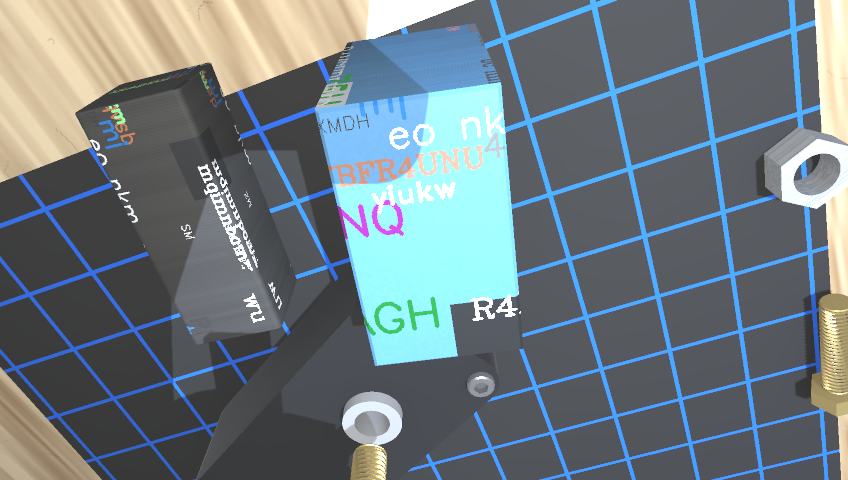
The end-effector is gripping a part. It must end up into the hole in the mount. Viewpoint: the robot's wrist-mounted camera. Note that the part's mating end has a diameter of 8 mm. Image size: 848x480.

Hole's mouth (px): [372, 423]
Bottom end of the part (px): [370, 454]
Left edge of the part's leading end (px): [353, 453]
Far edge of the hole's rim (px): [371, 436]
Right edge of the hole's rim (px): [389, 425]
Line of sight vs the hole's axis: 46 degrees
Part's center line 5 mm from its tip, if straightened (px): [368, 472]
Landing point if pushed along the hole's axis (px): [373, 423]
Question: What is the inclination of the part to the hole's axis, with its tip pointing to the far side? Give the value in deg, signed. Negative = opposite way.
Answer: 0
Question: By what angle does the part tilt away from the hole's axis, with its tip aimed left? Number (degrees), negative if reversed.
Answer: 0
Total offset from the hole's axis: 0.2 mm
